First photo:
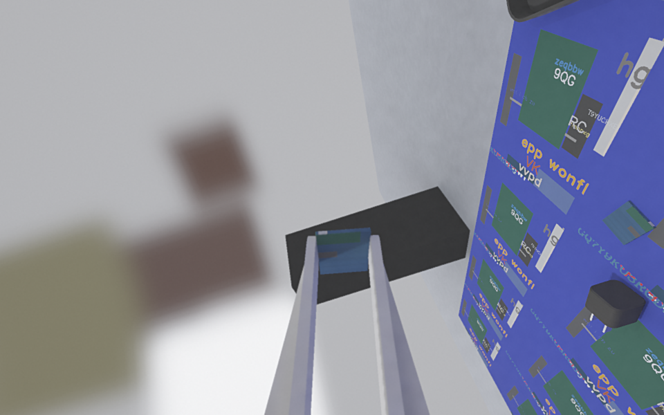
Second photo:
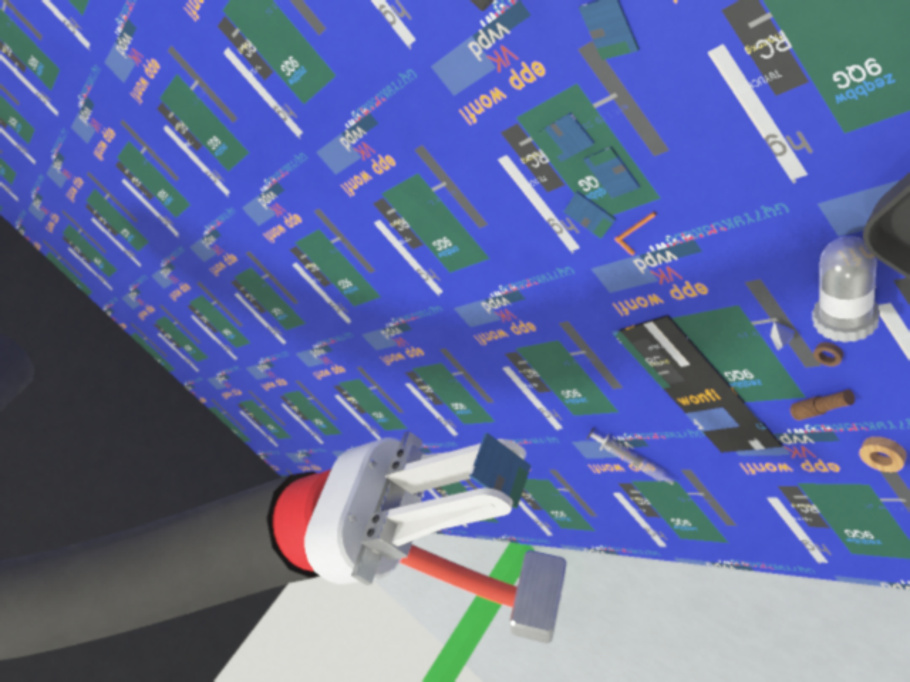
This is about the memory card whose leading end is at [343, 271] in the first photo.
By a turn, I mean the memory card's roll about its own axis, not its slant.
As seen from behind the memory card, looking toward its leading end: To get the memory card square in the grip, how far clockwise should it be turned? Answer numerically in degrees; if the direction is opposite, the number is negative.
+4

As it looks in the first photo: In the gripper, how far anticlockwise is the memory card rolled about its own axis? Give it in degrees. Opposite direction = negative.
+4

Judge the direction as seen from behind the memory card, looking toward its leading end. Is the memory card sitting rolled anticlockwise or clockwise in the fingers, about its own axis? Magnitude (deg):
4° anticlockwise
